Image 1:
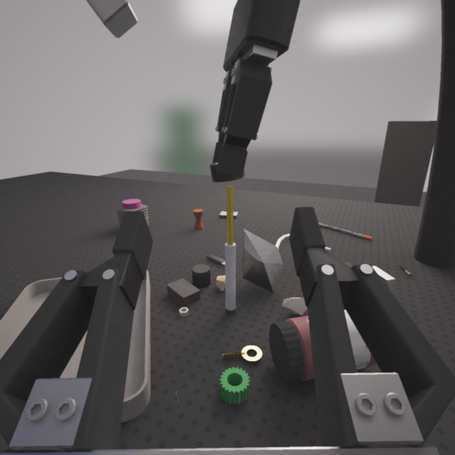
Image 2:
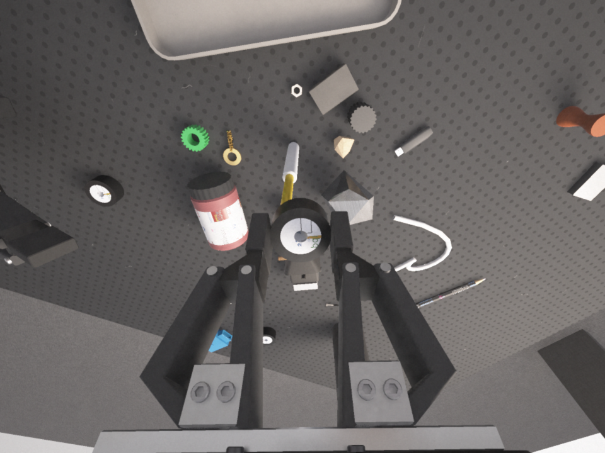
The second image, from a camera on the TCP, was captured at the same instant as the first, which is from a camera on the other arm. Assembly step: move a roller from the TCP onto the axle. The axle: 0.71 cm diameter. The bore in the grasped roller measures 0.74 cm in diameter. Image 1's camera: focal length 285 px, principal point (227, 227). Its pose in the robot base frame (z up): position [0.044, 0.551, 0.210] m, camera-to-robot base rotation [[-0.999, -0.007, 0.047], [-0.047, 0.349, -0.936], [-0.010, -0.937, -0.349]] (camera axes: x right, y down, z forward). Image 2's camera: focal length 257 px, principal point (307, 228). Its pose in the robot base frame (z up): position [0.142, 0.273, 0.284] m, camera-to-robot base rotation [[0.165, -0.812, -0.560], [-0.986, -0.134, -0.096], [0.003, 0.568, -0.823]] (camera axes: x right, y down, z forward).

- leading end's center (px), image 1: (228, 178)
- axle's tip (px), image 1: (229, 185)
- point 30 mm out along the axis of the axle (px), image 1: (229, 154)
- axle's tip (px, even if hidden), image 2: (284, 218)
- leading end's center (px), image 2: (300, 223)
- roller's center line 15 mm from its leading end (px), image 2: (300, 235)
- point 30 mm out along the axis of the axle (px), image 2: (279, 249)
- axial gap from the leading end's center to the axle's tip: 5.4 mm
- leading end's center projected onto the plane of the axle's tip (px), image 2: (300, 218)
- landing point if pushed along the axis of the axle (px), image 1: (228, 183)
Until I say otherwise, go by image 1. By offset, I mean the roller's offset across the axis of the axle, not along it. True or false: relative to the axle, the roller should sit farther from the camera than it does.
False
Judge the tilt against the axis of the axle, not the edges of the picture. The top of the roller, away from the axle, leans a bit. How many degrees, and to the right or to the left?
9° to the left
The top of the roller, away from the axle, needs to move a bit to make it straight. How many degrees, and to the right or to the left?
9° to the right
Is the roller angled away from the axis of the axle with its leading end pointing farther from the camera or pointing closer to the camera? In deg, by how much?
closer, 1°
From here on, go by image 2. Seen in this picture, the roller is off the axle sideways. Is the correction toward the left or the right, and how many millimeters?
Toward the left, 10.1 mm
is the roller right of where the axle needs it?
yes
